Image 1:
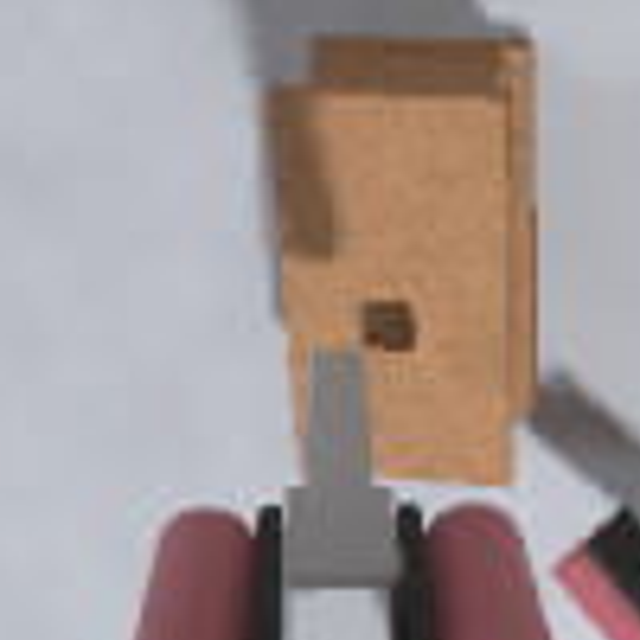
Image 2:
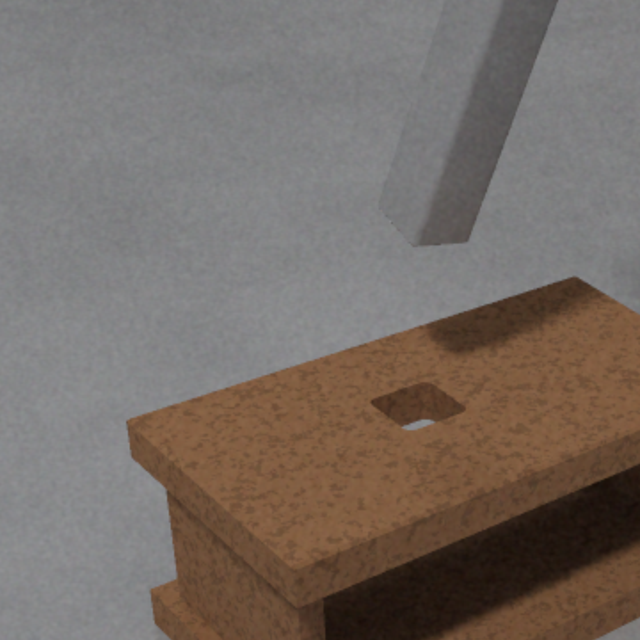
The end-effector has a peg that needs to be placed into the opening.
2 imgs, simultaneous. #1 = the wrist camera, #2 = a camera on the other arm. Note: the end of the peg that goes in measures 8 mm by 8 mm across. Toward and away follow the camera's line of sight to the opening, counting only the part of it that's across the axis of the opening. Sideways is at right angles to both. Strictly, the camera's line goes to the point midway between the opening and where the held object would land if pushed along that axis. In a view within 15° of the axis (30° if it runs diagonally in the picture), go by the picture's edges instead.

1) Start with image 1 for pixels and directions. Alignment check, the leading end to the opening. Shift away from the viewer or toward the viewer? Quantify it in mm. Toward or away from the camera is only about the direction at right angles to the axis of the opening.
Away, 1.3 mm
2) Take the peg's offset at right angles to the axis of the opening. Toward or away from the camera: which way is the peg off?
Toward the camera
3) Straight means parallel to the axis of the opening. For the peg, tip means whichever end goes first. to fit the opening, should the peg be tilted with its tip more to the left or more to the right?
right
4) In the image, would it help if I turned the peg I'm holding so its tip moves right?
Yes
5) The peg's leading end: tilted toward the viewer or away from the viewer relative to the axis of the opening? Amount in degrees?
Away, 17 degrees
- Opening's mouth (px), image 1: (387, 325)
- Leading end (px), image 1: (336, 376)
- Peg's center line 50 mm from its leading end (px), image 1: (339, 515)
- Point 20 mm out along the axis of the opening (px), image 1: (355, 389)
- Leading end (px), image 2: (422, 225)
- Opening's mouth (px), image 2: (418, 405)
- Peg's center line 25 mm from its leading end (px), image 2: (492, 26)
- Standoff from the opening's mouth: 21.4 mm
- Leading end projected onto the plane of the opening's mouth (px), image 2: (425, 390)
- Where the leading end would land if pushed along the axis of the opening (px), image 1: (371, 309)
